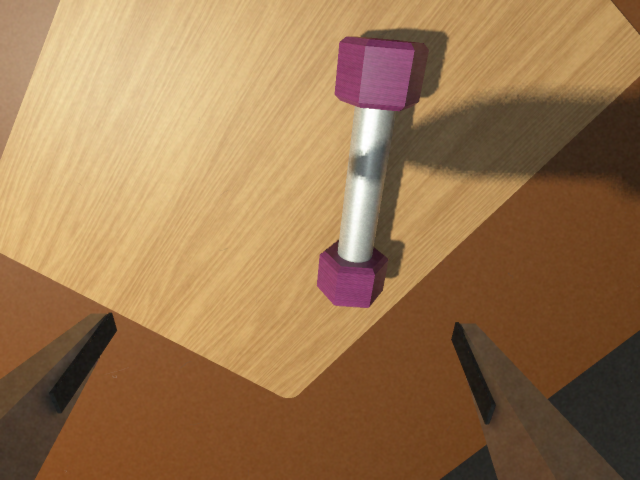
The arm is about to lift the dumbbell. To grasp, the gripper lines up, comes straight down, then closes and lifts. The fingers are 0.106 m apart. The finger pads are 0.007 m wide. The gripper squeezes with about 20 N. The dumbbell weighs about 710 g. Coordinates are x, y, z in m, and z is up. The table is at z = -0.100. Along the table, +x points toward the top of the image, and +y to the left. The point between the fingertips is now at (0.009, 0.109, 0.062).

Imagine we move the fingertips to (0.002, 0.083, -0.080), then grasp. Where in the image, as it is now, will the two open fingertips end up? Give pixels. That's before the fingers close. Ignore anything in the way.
(263, 182) and (430, 187)

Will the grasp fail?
No

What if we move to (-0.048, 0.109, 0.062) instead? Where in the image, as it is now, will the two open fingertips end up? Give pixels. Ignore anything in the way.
(151, 435) and (429, 442)

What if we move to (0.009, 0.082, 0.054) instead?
(209, 305) and (529, 314)

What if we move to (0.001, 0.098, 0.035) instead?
(181, 289) and (458, 296)

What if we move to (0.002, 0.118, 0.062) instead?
(91, 336) and (421, 344)
